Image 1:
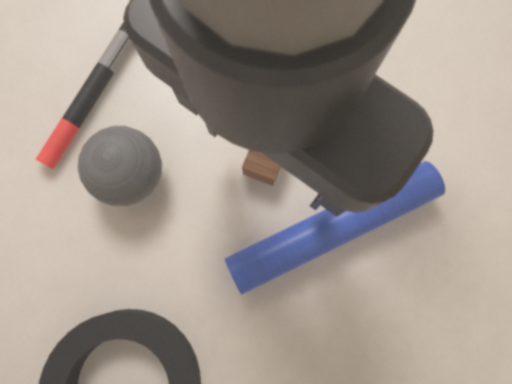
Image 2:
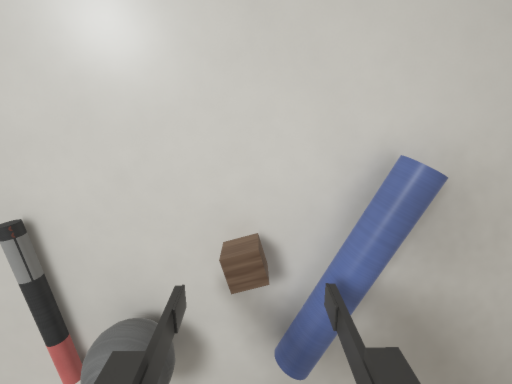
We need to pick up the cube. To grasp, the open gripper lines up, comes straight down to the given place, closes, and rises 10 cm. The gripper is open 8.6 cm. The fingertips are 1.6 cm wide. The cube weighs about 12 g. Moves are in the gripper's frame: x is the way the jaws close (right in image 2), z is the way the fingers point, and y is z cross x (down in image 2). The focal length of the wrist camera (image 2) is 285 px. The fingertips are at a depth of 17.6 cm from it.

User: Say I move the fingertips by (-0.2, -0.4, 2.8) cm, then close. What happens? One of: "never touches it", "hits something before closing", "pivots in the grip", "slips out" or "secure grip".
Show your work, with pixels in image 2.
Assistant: Open fingertips: (190, 266) and (312, 265)
Their height above the table: 1.6 cm
Way in: clear.
The fingers overlap it by 1.1 cm from their tips.
Width at the pads: 3.0 cm
Once gripped, the pads press on it head-on.
Weight: about 12 g
Center of mass: (245, 262), 0.2 cm horizontally from the middle of where it's gripped
The pads can hold that.
Answer: secure grip

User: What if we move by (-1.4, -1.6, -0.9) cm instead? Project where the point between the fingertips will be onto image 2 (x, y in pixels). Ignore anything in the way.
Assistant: (231, 279)

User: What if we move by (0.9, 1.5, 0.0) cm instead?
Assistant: (269, 314)

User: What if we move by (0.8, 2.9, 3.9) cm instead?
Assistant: (266, 295)

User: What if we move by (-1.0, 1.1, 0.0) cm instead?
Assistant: (239, 310)

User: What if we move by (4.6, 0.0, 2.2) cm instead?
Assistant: (321, 273)

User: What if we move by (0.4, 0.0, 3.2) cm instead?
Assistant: (260, 267)

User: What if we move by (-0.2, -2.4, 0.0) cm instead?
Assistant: (251, 260)
